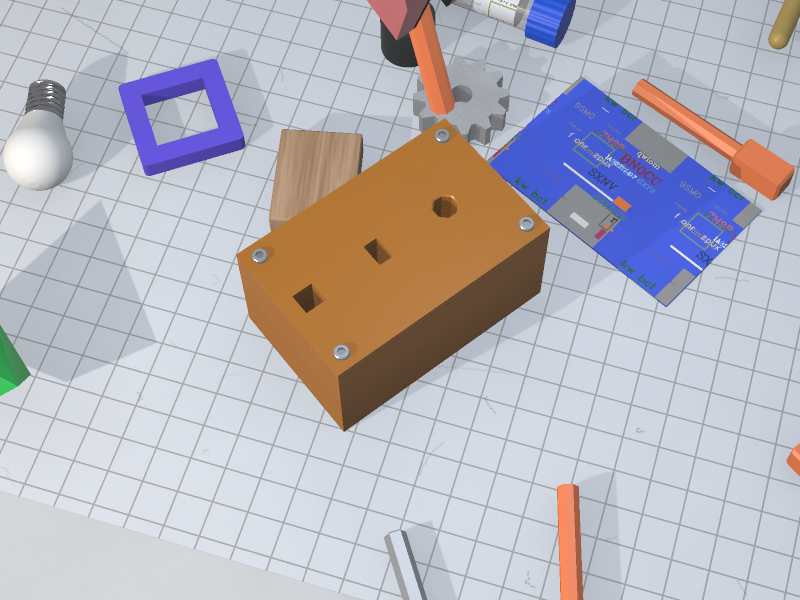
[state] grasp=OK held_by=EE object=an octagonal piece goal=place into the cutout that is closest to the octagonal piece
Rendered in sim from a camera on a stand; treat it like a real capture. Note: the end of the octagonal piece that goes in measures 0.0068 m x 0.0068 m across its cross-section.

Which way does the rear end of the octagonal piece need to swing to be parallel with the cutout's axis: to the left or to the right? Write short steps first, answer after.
Bottom at (442, 106)
30 mm back along its center line: (421, 28)
If it were straight, that would be at (444, 42)
The difference has a component of 23.7 px to the left
At about 3.63 px/mm, that's 23.7 / 3.63 = 6.5 mm
Its rear end leans asin(6.5 / 30) = 13° that way, so its bottom points to the right
=> right

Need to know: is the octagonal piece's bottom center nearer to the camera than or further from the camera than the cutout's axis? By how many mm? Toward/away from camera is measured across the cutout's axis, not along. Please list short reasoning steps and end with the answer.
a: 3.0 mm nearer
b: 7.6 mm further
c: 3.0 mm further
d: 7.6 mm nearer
Bottom at (442, 106), cutout at (445, 206)
Gap along the axis ≈ 60.3 mm
Pushed straight in, it lands at (439, 213)
Its miss has a component of 7.9 px nearer to the camera
Scale that way ≈ 2.61 px/mm
Offset = 7.9 / 2.61 = 3.0 mm
=> a

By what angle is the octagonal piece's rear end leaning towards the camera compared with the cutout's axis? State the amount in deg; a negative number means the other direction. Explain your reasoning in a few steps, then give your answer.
Bottom at (442, 106)
30 mm back along its center line: (421, 28)
If it were straight, that would be at (444, 42)
The difference has a component of 16.8 px further from the camera
At about 2.91 px/mm, that's 16.8 / 2.91 = 5.8 mm
Its rear end leans asin(5.8 / 30) = 11° that way, so its bottom points nearer to the camera
=> -11

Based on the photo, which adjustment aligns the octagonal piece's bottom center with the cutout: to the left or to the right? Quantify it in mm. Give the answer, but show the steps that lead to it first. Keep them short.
Bottom at (442, 106), cutout at (445, 206)
Gap along the axis ≈ 60.3 mm
Pushed straight in, it lands at (439, 213)
Its miss has a component of 5.1 px to the left
Scale that way ≈ 3.06 px/mm
Offset = 5.1 / 3.06 = 1.7 mm
=> 1.7 mm right
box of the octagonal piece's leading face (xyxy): [431, 98, 454, 114]
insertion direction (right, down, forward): [0.01, 0.47, 0.88]
